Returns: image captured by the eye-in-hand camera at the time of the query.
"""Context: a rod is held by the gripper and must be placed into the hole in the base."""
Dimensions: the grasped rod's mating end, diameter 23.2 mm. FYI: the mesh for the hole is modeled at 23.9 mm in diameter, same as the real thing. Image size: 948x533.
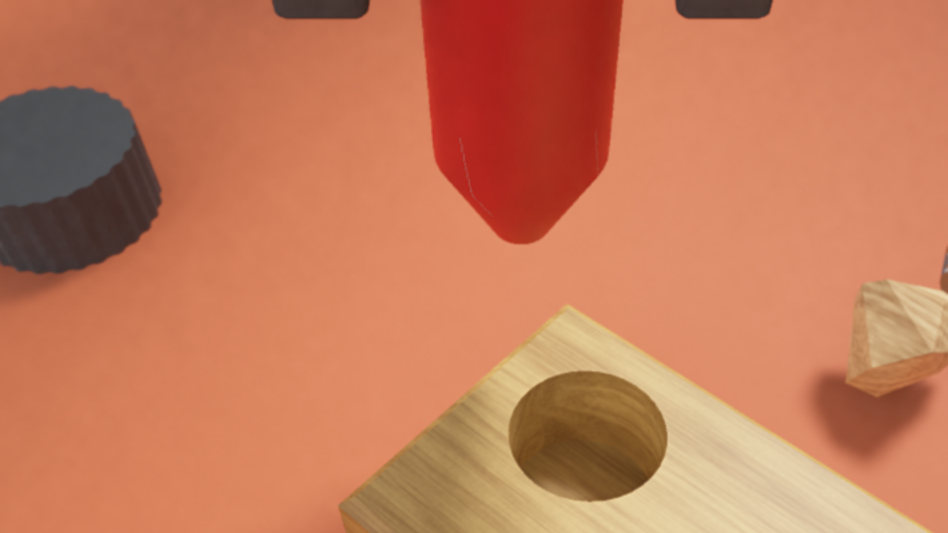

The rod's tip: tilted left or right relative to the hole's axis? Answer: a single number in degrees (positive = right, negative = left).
0
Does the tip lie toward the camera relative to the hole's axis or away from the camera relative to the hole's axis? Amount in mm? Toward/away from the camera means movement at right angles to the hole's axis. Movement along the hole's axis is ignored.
19.8 mm away
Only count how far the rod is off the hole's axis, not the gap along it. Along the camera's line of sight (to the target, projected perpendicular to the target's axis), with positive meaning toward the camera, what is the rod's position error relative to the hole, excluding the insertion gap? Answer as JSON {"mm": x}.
{"mm": -19.8}
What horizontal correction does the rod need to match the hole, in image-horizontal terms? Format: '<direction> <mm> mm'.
right 10.8 mm
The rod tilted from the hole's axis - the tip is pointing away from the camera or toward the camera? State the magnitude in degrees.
0°
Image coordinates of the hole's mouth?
(587, 432)
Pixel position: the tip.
(521, 224)
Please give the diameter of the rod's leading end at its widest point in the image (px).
57
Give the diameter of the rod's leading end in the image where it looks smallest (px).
39
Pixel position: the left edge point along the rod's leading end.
(492, 223)
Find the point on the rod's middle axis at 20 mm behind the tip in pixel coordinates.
(521, 107)
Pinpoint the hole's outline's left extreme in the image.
(508, 430)
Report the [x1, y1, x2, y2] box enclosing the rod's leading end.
[492, 205, 549, 244]
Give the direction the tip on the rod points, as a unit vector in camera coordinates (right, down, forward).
[0.00, 0.61, 0.79]
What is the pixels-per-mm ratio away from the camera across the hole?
5.5
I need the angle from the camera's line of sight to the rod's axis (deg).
47
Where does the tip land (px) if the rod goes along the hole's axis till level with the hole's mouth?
(521, 330)
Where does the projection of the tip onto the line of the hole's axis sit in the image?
(596, 331)
